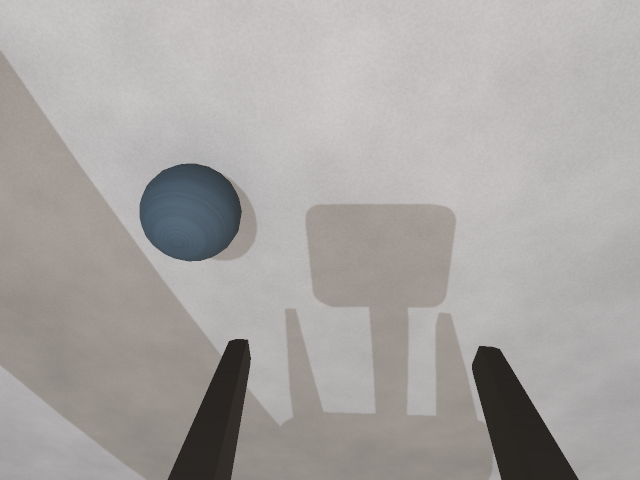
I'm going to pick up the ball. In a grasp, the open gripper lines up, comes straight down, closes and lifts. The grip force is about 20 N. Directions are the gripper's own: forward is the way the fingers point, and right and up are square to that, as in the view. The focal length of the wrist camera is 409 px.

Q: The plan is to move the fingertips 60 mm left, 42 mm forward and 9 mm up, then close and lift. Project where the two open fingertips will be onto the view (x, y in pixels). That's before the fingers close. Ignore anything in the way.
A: [86, 222] and [263, 226]

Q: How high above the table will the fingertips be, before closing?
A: 13 mm

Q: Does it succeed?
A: Yes
